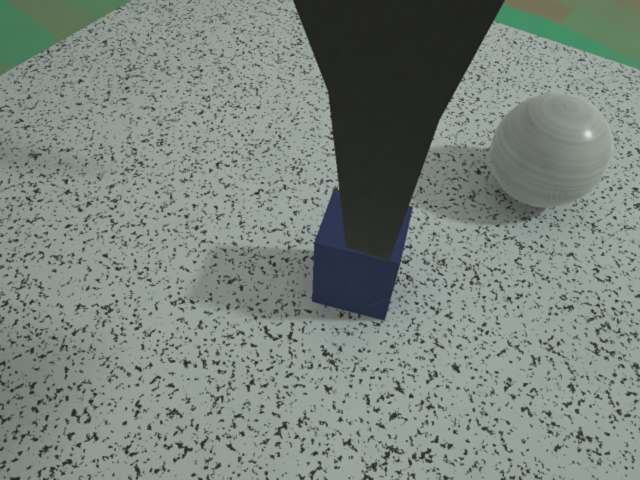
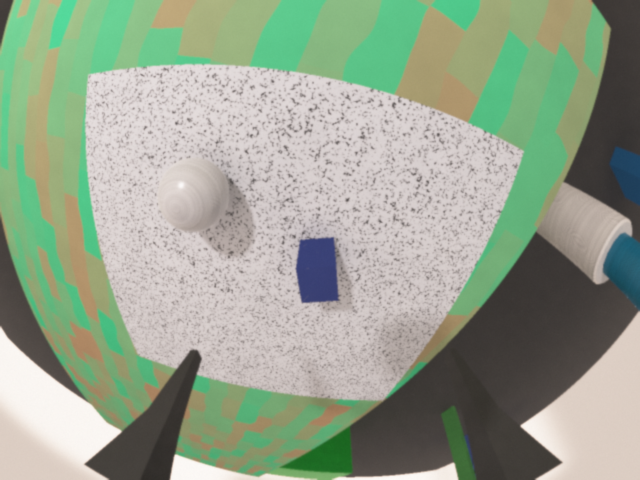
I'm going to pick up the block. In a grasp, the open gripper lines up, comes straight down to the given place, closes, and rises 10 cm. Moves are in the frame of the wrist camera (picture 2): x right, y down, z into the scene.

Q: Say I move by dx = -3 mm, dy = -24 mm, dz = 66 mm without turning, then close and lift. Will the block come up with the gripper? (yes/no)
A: yes

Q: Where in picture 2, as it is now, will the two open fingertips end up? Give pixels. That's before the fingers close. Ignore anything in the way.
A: (237, 276) and (397, 275)
